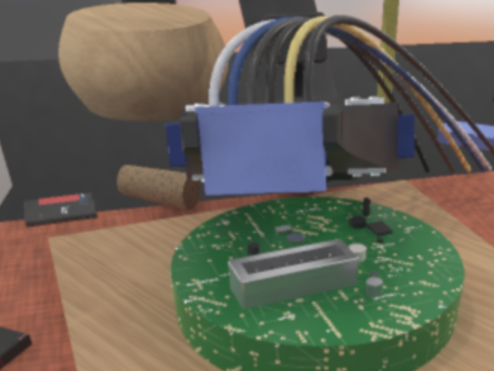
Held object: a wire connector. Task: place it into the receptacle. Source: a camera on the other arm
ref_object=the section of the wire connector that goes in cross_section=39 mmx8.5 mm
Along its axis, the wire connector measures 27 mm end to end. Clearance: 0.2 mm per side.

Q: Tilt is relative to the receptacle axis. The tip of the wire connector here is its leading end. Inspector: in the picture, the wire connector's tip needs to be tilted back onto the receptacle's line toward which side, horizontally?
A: Left
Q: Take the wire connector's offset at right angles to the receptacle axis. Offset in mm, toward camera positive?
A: 13.0 mm
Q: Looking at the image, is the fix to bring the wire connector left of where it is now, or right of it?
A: The fix is to bring it right.
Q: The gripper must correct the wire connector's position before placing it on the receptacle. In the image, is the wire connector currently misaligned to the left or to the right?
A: To the left
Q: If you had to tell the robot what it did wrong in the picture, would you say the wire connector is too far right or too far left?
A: I'd say it's too far left.
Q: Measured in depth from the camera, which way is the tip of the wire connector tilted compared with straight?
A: Toward the camera
